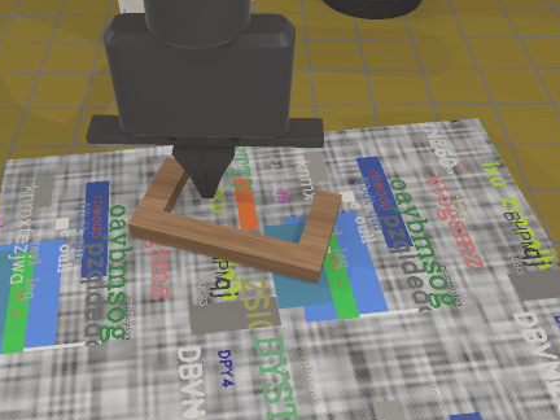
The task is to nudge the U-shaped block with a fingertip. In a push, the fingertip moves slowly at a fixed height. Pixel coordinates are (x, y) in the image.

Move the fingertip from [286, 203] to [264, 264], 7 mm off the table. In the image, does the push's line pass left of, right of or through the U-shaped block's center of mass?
Right of it

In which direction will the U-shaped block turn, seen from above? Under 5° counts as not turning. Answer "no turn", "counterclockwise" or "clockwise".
clockwise
